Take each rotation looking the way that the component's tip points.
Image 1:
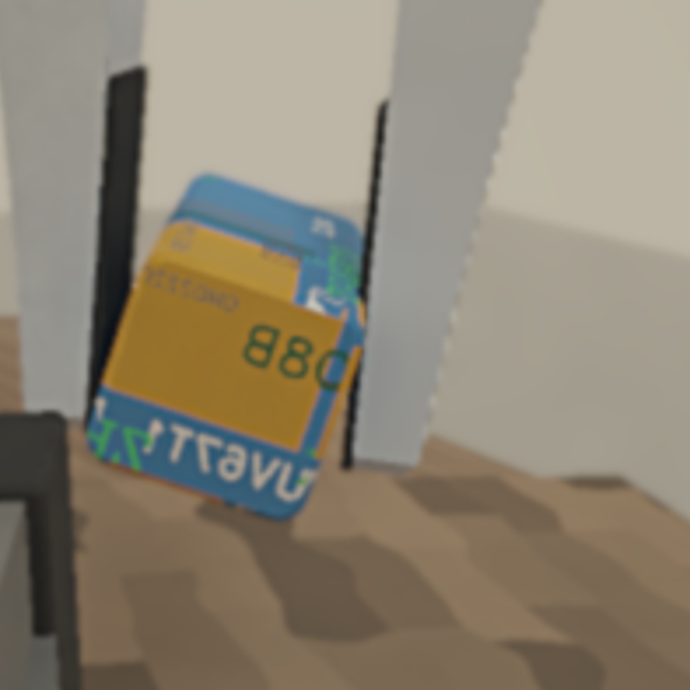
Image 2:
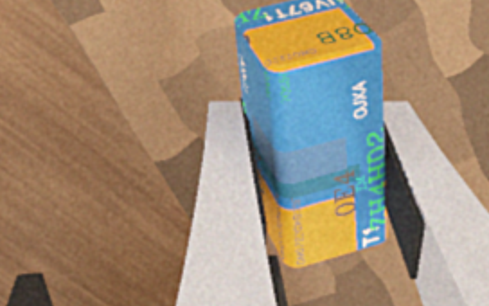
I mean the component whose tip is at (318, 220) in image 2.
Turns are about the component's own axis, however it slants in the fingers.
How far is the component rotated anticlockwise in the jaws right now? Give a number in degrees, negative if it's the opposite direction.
14
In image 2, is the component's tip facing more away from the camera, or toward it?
away
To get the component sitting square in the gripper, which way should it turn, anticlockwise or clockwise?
clockwise
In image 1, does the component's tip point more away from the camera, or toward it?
toward
